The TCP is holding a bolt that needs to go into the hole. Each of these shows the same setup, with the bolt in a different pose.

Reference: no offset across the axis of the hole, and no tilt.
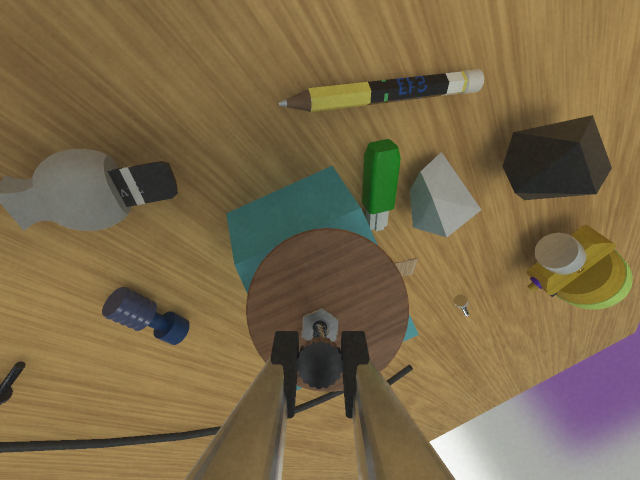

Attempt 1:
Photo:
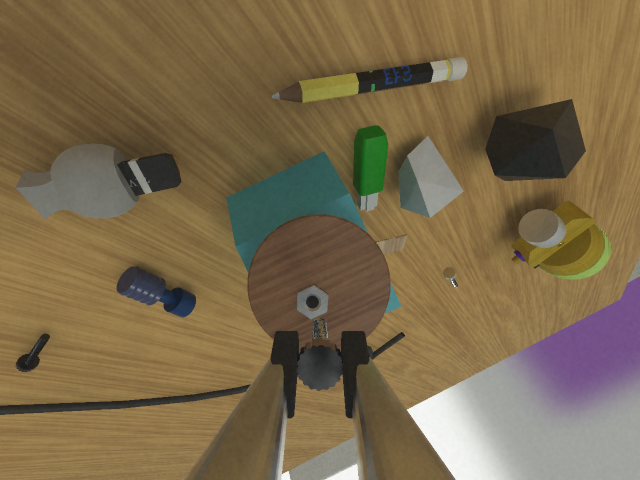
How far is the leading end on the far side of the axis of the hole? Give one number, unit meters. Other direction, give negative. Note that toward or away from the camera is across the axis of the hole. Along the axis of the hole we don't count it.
0.0024

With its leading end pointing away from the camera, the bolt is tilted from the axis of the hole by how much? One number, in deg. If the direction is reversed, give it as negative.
0

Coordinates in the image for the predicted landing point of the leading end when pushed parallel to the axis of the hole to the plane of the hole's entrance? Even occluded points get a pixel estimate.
(319, 308)

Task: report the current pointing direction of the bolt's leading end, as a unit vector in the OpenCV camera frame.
[0.00, -0.07, 1.00]

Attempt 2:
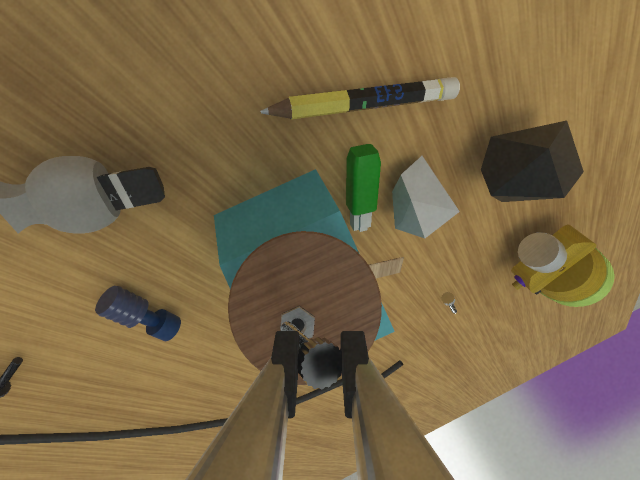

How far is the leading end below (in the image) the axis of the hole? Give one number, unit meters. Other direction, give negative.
-0.0022

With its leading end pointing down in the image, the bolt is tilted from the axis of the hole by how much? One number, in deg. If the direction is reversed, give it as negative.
-2

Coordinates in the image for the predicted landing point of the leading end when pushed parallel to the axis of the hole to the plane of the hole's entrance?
(289, 320)

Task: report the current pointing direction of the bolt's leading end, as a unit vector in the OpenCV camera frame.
[-0.37, -0.03, 0.93]

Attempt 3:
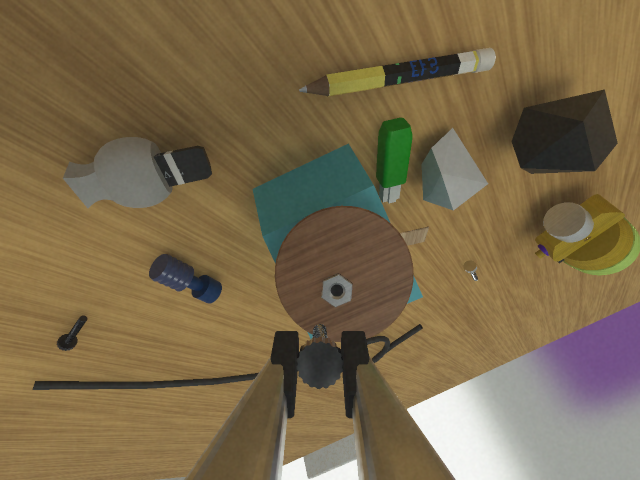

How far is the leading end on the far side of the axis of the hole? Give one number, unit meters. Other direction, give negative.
0.0081

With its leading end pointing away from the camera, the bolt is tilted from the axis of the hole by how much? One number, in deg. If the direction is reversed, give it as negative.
7

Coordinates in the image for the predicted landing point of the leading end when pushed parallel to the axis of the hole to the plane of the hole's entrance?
(322, 308)

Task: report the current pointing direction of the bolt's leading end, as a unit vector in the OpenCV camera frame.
[0.00, 0.02, 1.00]

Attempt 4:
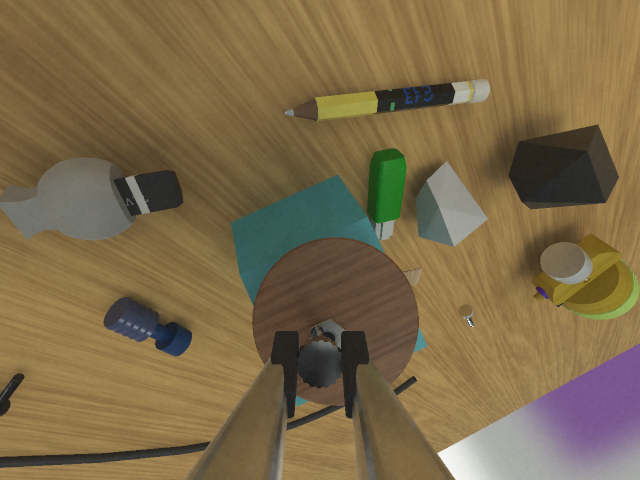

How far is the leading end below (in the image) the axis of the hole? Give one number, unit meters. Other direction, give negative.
-0.0027

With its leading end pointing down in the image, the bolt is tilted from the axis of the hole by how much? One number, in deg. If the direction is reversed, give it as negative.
0

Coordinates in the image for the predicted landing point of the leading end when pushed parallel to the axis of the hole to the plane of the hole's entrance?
(317, 332)

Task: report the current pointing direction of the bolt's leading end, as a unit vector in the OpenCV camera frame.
[-0.03, 0.05, 1.00]

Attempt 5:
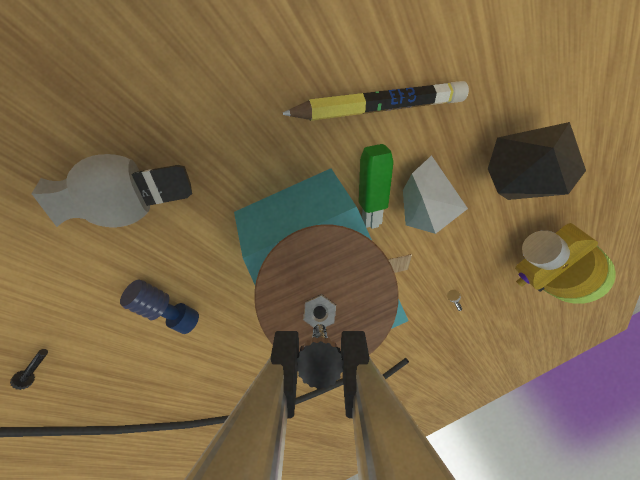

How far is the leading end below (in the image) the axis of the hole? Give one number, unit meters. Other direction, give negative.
0.0024

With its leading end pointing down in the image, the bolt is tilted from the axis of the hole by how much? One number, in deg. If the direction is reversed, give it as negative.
0

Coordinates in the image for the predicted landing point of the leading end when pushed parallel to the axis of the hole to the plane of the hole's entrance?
(319, 318)

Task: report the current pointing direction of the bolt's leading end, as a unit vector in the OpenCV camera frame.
[0.00, 0.02, 1.00]
